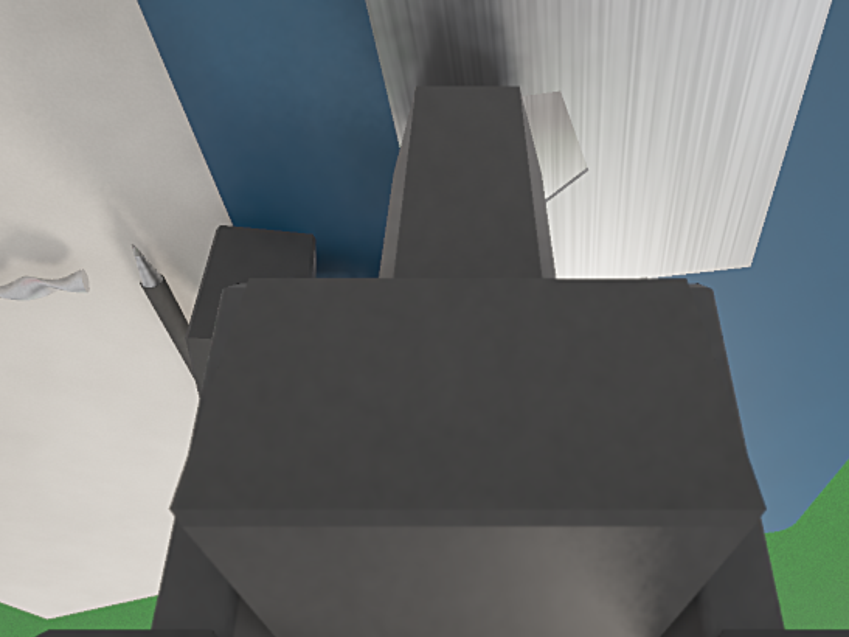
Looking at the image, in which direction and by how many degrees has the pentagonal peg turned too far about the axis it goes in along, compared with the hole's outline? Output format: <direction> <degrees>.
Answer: clockwise 7

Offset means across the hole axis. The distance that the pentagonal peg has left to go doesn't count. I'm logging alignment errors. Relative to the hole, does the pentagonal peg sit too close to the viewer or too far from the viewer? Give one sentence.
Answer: It sits too close to the viewer.

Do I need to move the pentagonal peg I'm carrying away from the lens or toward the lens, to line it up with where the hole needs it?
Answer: I need to move it away from the lens.

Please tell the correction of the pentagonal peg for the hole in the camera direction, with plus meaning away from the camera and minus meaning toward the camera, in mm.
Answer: +7.1 mm

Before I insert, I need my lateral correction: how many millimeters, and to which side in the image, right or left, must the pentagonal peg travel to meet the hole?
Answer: 10.1 mm, right

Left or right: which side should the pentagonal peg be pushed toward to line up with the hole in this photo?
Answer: right

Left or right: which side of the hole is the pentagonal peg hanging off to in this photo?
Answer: left
